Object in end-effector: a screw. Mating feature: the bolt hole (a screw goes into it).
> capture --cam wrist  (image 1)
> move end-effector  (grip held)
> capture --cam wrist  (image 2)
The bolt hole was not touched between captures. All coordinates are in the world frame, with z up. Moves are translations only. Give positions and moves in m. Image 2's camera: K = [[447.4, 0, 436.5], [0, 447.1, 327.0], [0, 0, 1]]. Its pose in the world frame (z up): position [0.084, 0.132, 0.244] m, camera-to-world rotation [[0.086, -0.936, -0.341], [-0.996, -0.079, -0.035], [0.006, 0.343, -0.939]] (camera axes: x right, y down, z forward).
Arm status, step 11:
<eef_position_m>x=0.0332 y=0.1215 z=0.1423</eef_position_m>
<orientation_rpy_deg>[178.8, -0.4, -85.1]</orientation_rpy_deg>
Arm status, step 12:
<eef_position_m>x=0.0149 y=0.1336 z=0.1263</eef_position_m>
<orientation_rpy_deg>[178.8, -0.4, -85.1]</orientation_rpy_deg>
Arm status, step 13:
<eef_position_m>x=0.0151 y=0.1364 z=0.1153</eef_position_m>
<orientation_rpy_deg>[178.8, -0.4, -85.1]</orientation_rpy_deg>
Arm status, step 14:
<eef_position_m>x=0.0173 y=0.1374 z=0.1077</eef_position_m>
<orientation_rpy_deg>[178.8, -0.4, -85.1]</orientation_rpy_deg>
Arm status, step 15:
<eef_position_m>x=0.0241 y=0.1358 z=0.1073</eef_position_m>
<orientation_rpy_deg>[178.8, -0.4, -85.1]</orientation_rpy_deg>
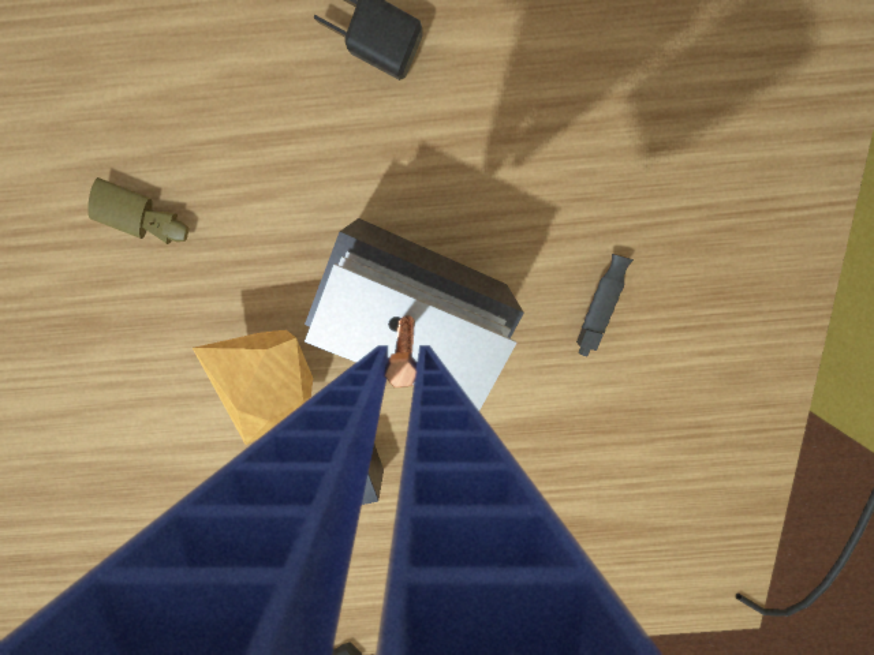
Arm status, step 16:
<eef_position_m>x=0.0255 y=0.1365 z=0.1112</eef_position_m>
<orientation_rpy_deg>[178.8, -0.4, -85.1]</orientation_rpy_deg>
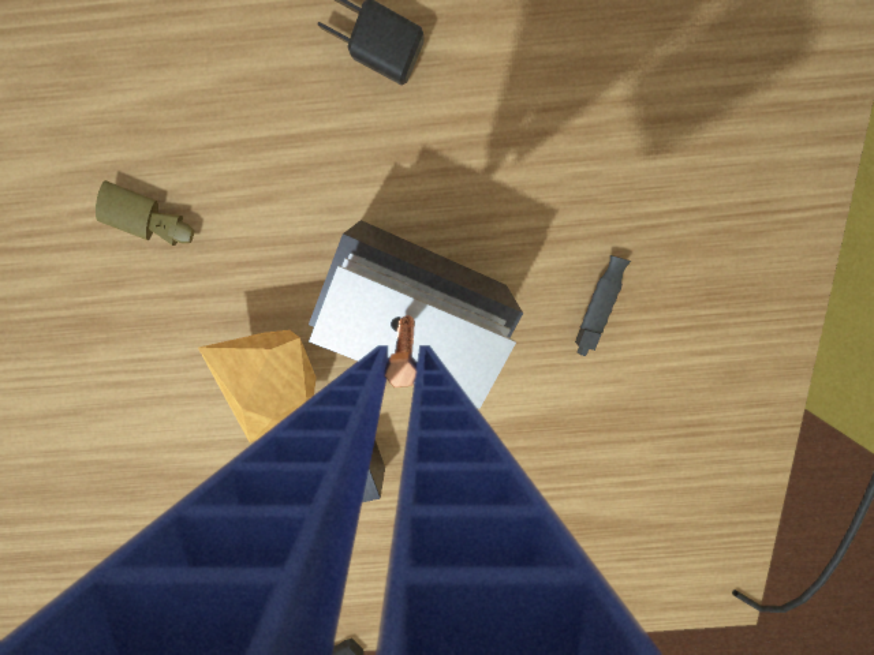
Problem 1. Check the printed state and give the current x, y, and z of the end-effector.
x=0.0255 y=0.1365 z=0.1112

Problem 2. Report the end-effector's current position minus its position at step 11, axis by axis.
x=-0.0077 y=0.0150 z=-0.0311
